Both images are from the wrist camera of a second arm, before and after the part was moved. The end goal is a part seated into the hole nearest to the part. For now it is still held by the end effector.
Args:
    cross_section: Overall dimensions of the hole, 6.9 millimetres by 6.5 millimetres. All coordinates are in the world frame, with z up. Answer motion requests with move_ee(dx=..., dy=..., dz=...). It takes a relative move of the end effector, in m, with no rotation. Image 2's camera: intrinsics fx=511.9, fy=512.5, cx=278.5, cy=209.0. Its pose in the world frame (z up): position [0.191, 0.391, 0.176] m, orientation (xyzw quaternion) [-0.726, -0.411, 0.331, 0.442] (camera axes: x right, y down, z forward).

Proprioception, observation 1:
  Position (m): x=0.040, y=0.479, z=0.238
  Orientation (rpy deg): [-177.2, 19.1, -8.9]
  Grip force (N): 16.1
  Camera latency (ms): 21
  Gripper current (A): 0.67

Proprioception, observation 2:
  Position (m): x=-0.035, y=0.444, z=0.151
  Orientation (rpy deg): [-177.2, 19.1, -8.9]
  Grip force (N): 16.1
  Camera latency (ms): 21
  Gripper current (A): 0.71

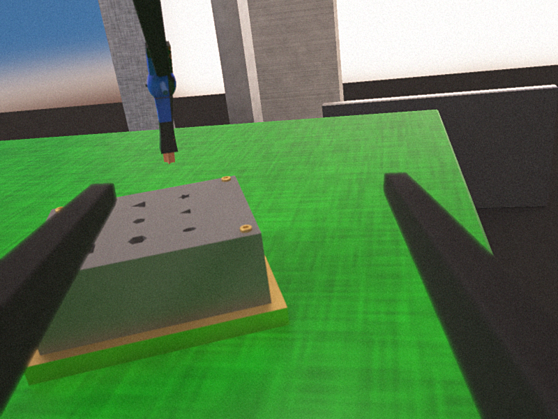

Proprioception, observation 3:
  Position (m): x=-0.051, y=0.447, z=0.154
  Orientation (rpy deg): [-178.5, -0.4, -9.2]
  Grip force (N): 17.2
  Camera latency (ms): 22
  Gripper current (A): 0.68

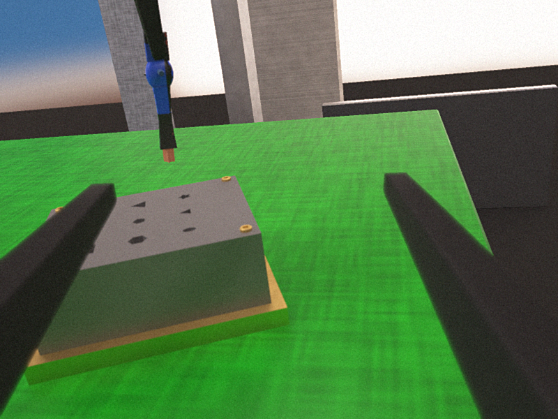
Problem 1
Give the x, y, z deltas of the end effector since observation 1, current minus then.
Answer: x=-0.091, y=-0.032, z=-0.084
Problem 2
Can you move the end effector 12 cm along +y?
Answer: move_ee(dx=0.000, dy=0.120, dz=0.000)
